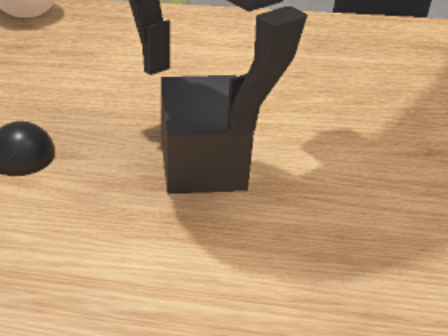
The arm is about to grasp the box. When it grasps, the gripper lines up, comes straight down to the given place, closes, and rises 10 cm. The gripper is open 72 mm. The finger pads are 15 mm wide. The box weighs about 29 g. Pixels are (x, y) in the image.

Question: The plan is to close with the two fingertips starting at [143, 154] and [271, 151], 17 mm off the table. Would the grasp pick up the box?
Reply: Yes.
